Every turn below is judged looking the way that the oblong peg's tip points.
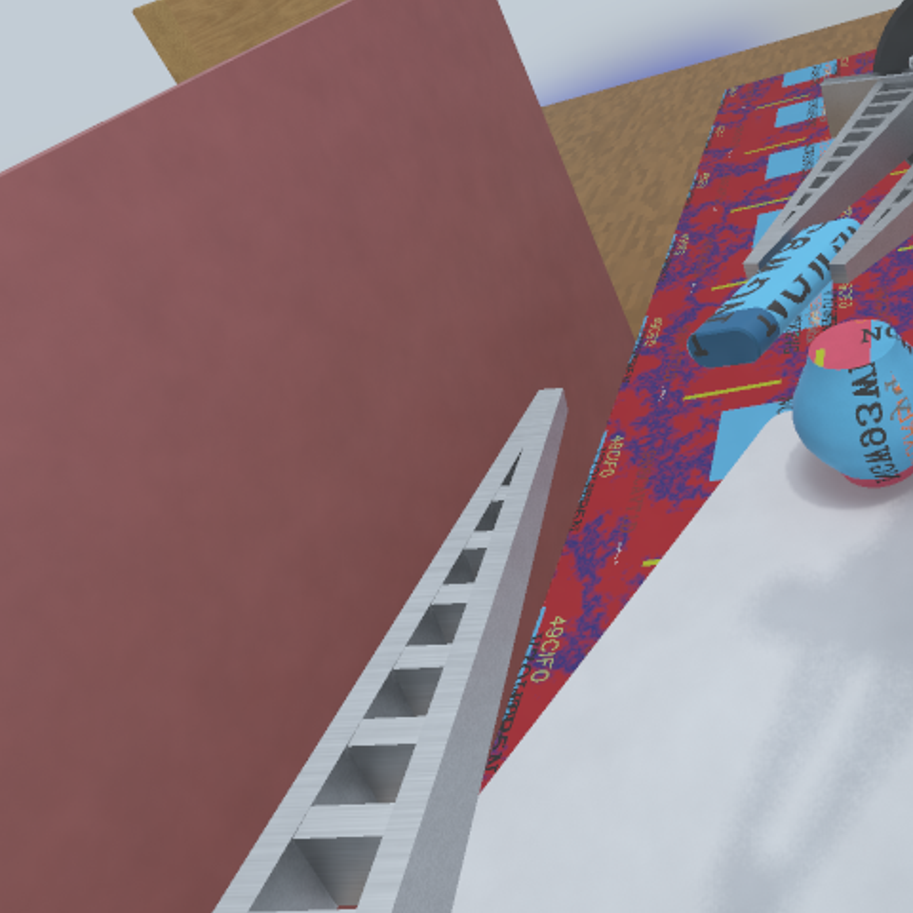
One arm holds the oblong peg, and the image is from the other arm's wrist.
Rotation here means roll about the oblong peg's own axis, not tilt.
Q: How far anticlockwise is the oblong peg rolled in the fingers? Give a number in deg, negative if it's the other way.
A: -11
